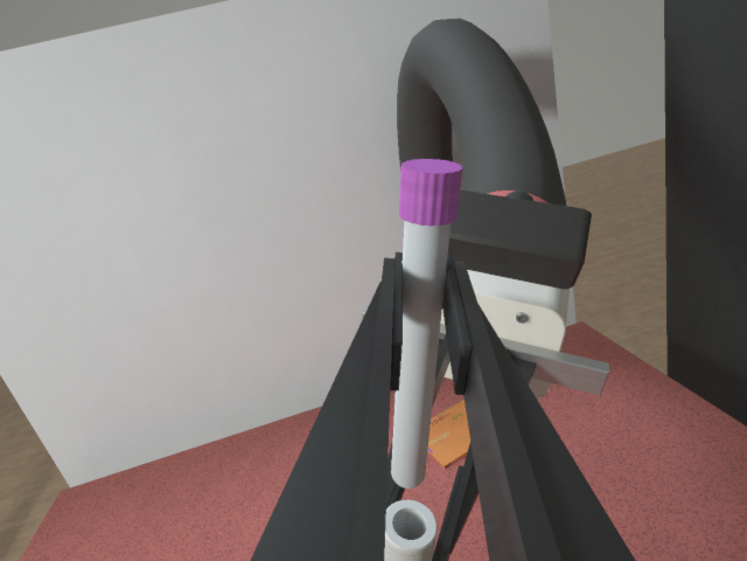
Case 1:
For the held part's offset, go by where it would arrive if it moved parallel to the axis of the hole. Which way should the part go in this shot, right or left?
It should go right.
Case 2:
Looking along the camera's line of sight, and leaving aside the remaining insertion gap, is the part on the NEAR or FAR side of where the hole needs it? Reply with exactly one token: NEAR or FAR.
FAR
